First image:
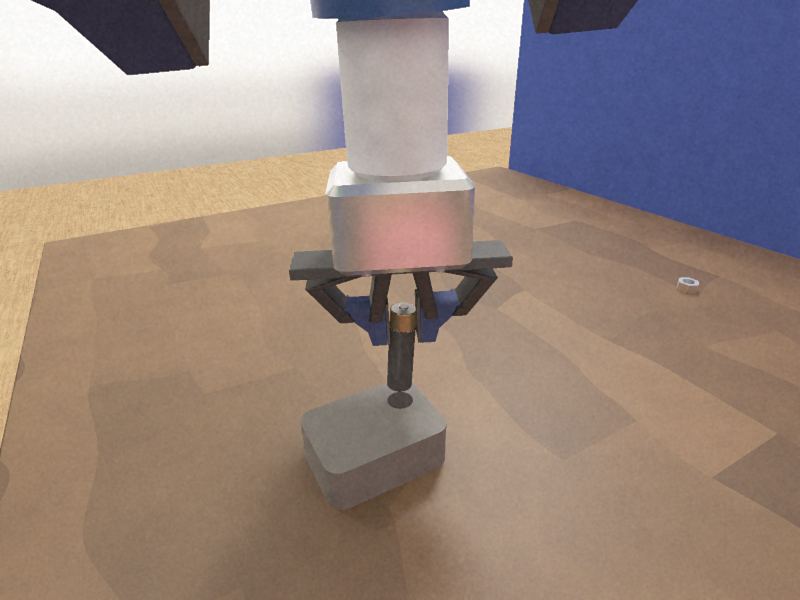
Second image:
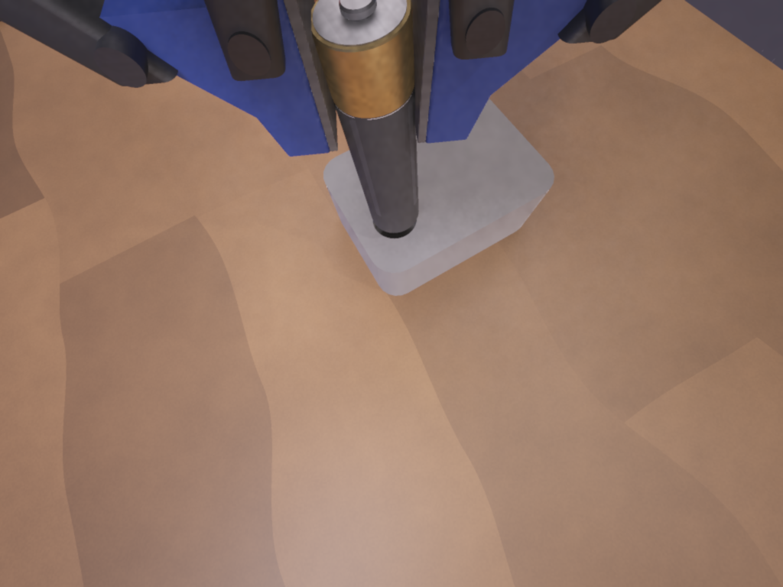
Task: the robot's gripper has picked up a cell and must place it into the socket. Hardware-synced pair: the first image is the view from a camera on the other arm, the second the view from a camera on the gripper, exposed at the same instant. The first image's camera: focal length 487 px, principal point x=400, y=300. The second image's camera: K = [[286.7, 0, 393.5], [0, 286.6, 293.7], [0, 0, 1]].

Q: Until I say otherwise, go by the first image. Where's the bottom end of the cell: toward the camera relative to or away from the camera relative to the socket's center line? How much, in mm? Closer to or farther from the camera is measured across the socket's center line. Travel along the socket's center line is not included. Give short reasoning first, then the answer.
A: The first image: leading end at x=399, y=384, socket at x=400, y=400
The second image: leading end at x=395, y=212, socket at x=394, y=218
Let g be the gap along the axis, d the offset away from the first image's camera, and s the offset to the right in the first image
s ≈ -0.4 mm
In the first image it looks 8.9 mm out along the axis: 0.76 g + 0.65 d = 8.9
In the second image it looks 1.9 mm out along the axis: 0.52 g - 0.86 d + 0.02 s = 1.9
Solving: g = 9.0 mm, d = 3.2 mm
Answer: away, 3.2 mm
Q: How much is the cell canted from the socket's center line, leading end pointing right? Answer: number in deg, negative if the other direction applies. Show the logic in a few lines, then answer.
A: Leading end at x=399, y=384
50 mm back along its center line: x=403, y=308
If it were straight, that would be at x=397, y=308
The difference has a component of 5.8 px right
At about 1.91 px/mm, that's 5.8 / 1.91 = 3.0 mm
Its back end leans asin(3.0 / 50) = 3° that way, so its leading end points left
Answer: -3
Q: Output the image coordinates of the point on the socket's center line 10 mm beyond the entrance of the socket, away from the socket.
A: x=399, y=386
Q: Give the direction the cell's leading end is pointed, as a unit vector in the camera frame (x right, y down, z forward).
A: [-0.05, 0.88, 0.47]
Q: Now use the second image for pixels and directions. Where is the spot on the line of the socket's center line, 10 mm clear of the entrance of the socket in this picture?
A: x=393, y=200
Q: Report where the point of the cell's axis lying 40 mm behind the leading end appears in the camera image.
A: x=371, y=82
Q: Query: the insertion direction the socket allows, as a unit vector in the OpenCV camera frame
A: [0.04, 0.28, 0.96]
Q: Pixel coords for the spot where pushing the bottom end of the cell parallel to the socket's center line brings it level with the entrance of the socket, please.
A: x=396, y=227
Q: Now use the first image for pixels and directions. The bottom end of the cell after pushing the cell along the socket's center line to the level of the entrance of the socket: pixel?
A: x=399, y=396
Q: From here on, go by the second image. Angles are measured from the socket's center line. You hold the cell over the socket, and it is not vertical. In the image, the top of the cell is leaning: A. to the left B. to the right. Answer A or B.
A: A
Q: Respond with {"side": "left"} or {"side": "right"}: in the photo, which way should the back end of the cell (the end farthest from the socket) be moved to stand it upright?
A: {"side": "right"}
